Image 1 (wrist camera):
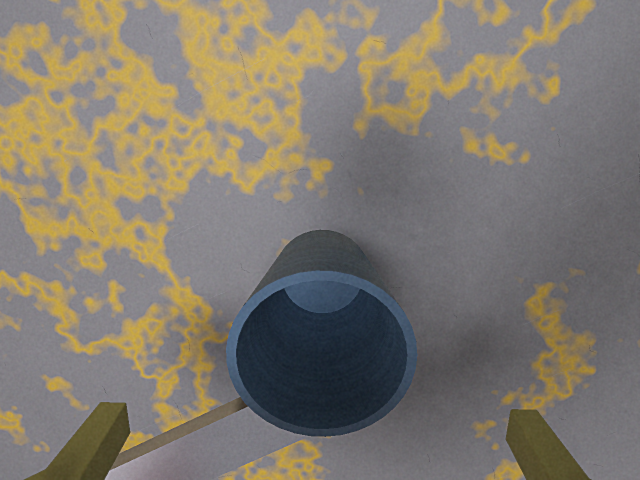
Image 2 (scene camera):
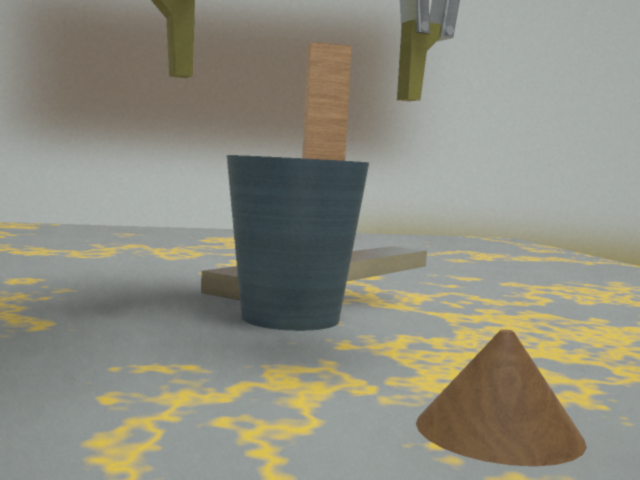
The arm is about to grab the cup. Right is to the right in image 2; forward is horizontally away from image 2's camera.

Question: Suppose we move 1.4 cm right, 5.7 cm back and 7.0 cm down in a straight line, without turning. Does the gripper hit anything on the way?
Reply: No
